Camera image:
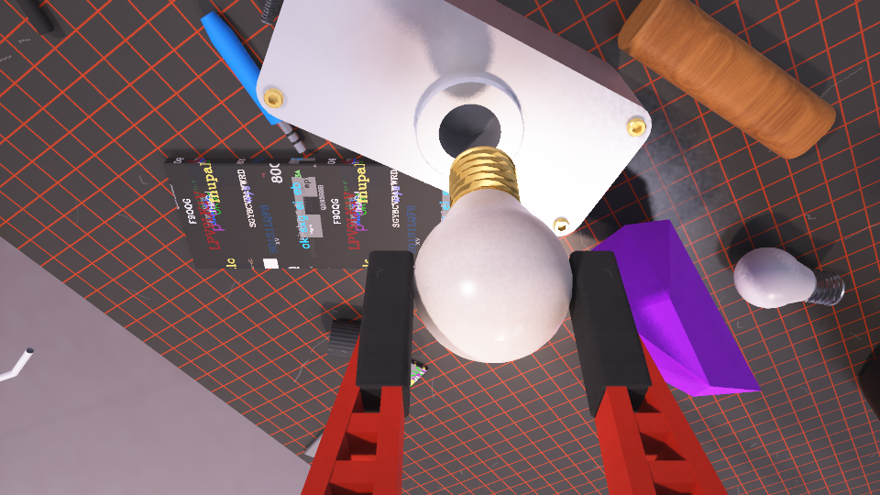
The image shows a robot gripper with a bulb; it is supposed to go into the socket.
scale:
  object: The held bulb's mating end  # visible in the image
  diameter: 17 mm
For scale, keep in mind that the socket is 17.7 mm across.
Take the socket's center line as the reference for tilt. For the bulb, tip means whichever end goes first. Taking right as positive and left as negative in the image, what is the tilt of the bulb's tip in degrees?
2°
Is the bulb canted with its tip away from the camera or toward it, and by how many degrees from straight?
Tip toward the camera, 9°
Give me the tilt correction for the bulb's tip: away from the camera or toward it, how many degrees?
Away from the camera, 9°
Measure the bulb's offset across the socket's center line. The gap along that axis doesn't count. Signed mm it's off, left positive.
-2 mm
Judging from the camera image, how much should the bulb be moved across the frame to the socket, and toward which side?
2 mm toward the left
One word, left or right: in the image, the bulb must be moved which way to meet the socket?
left
